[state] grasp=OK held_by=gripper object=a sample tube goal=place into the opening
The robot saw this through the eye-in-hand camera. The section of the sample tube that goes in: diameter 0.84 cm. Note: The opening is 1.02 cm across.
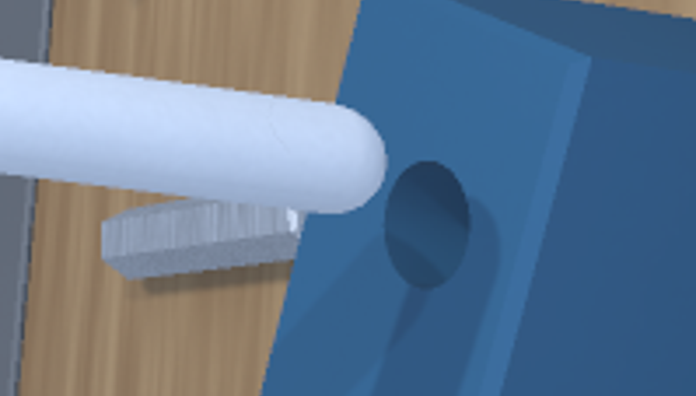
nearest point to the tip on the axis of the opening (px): [316, 210]

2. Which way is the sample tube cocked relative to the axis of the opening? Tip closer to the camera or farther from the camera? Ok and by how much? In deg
1° closer
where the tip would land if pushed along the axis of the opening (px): [485, 179]
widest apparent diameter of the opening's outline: 128 px
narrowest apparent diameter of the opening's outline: 86 px

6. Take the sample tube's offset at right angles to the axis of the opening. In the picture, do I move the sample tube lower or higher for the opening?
Move it lower in the picture.

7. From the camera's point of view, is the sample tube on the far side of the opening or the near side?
The near side

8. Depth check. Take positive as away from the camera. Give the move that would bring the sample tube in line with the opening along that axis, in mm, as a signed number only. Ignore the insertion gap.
+6.4
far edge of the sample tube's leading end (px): [357, 162]
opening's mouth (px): [425, 224]
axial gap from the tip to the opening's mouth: 10.0 mm
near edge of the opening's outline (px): [469, 231]
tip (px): [373, 164]
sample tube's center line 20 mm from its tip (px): [139, 133]
